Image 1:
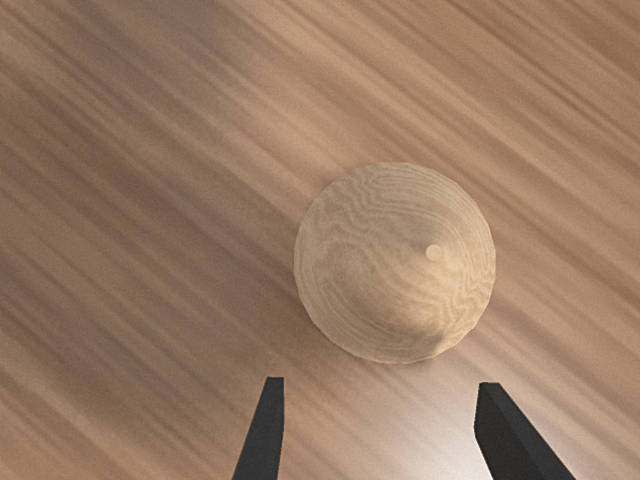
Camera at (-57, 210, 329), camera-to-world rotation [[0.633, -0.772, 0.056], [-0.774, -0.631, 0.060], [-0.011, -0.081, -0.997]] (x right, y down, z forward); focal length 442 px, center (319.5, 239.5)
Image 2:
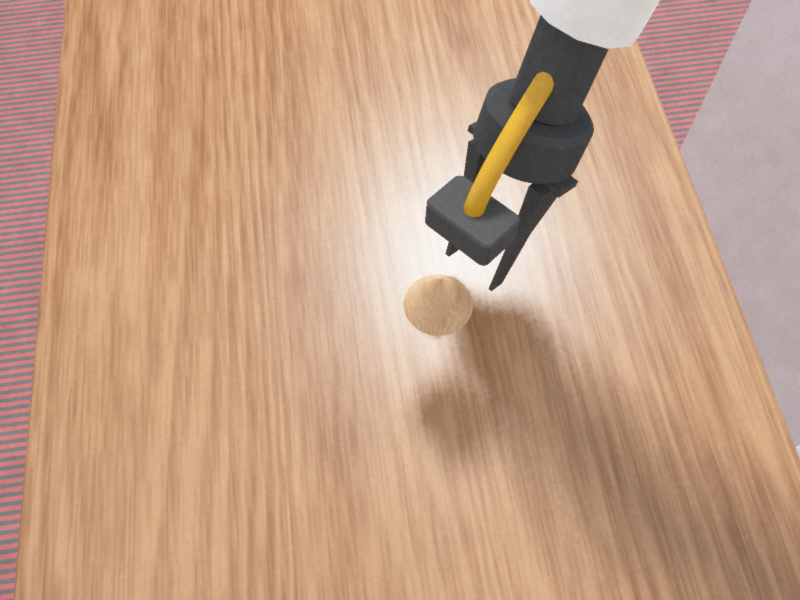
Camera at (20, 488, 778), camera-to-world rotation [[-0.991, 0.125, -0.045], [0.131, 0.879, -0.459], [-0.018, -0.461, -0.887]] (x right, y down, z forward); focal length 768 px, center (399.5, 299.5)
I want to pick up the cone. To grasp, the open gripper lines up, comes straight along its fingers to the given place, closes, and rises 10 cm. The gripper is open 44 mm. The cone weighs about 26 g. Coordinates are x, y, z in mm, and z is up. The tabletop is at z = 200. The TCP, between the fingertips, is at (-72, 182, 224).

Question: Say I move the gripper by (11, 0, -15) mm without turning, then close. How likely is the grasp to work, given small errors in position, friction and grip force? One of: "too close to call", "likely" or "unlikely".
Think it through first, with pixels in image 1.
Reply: Open fingertips: (317, 350) and (484, 355)
Their height above the table: 9 mm
Way in: clear.
The fingers overlap it by 5 mm from their tips.
They only catch its edge, so the first finger pushes it aside.
Answer: unlikely
